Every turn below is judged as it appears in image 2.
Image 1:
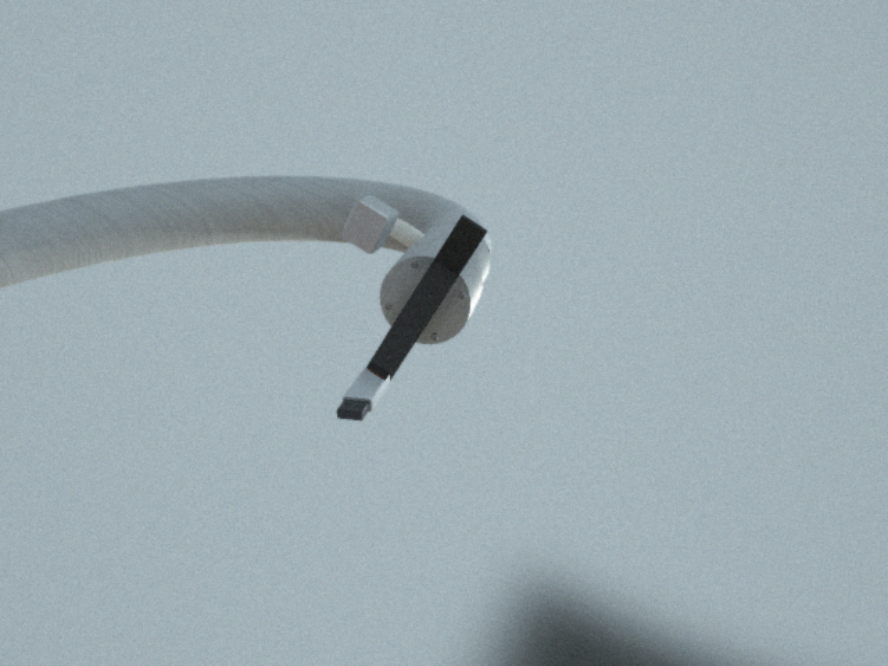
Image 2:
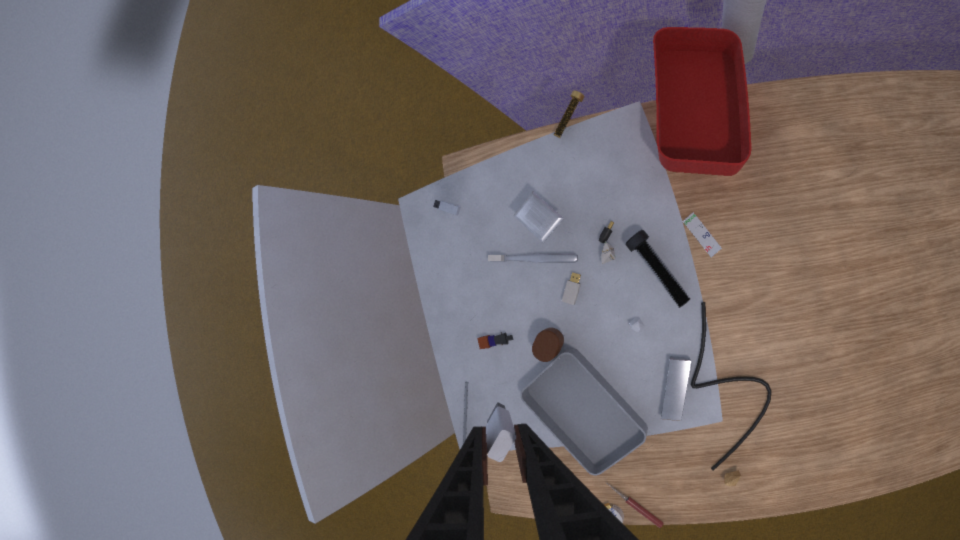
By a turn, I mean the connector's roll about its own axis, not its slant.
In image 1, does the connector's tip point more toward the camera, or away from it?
toward
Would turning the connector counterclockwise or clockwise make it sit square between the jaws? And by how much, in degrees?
counterclockwise, 30°
